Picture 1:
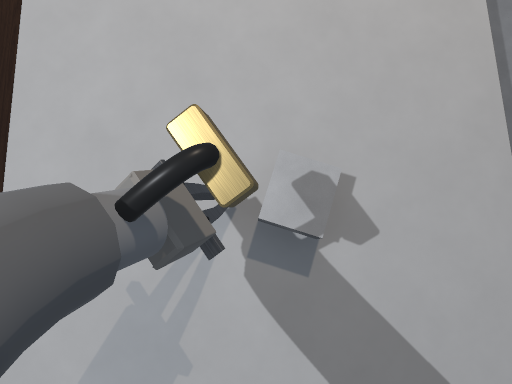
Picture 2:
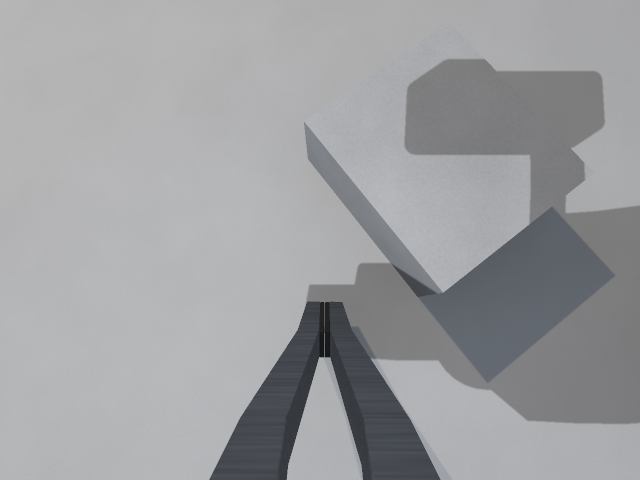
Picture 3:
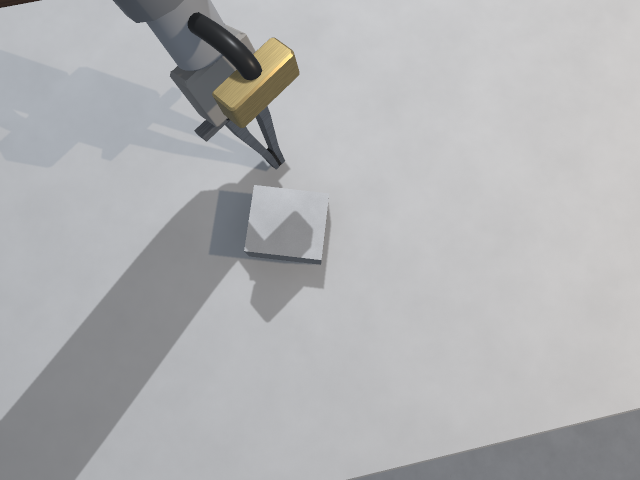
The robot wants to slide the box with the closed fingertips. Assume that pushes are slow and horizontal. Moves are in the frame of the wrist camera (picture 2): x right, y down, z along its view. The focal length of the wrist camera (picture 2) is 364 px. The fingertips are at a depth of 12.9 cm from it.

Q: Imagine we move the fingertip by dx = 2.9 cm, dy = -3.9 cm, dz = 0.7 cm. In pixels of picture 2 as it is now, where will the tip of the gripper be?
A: [402, 206]

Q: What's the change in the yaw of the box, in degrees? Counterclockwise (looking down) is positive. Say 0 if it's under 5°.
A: 0
